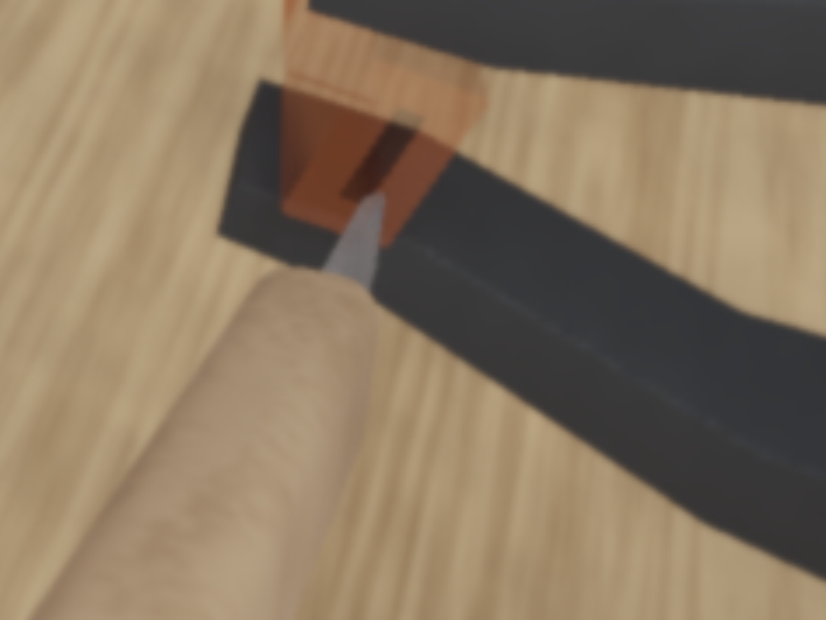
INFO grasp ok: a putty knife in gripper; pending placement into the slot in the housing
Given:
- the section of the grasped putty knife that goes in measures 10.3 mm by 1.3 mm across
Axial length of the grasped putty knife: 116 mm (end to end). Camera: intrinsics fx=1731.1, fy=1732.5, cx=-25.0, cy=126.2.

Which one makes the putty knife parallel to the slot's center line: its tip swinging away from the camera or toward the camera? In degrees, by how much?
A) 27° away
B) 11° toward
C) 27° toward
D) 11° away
C
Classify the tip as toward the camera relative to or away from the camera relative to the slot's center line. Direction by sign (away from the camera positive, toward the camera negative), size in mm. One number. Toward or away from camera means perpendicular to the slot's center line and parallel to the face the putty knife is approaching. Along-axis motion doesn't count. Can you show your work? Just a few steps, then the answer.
Tip at x=377, y=230, slot at x=381, y=158
Gap along the axis ≈ 7.8 mm
Pushed straight in, it lands at x=373, y=173
Its miss has a component of 14.9 px away from the camera
Scale that way ≈ 8.17 px/mm
Offset = 14.9 / 8.17 = 1.8 mm
Answer: +1.8
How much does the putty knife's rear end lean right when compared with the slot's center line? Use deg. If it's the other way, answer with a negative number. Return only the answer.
-9
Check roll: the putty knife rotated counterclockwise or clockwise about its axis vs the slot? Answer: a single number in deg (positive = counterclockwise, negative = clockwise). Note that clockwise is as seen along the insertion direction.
+21
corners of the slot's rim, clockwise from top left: x=397, y=107, x=427, y=117, x=366, y=206, x=338, y=196
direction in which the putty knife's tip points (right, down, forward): [0.36, -0.23, 0.91]
